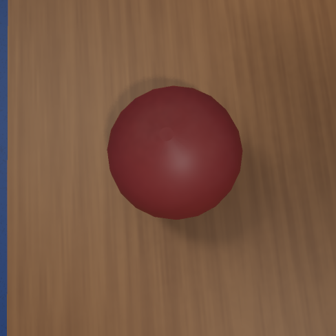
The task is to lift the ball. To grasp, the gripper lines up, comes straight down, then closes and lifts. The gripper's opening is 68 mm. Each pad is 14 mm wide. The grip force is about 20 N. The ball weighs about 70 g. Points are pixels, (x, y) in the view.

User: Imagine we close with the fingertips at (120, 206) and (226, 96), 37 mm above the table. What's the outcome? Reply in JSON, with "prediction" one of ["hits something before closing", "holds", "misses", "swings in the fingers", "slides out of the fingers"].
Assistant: {"prediction": "holds"}
